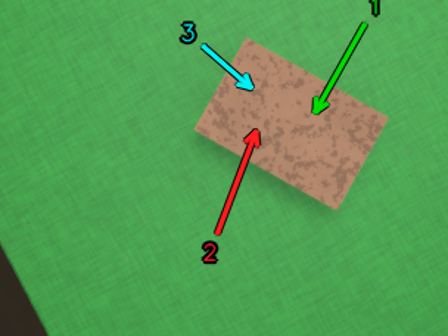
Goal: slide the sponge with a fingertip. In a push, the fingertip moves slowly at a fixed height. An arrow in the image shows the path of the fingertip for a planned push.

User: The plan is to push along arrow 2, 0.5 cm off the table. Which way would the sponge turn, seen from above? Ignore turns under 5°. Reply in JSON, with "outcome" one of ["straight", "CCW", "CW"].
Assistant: {"outcome": "CW"}
